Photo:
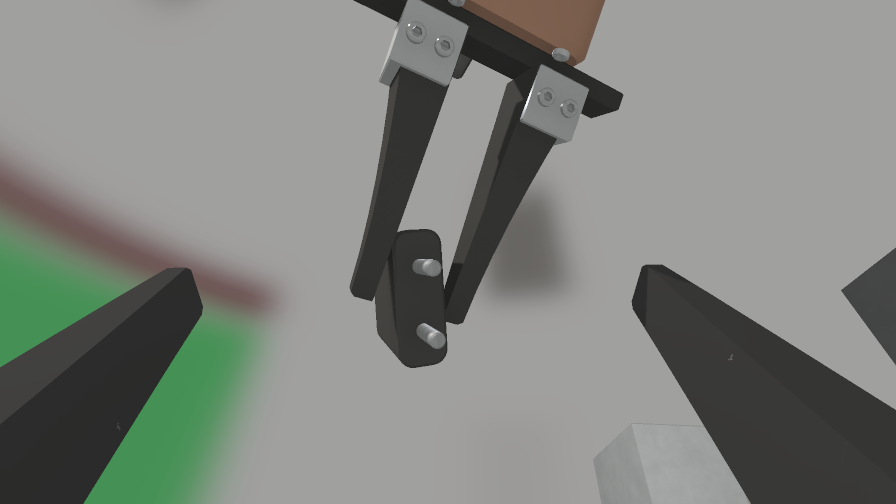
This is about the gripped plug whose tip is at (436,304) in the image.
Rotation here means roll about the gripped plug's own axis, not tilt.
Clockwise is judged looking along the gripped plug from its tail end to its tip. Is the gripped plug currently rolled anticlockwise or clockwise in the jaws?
Clockwise
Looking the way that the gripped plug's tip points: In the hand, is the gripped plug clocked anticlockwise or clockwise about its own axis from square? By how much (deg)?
Clockwise, 21°
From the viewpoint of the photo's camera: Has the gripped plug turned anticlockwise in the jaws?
Yes
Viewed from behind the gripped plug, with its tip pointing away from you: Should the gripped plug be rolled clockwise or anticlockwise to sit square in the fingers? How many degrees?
Anticlockwise, 21°
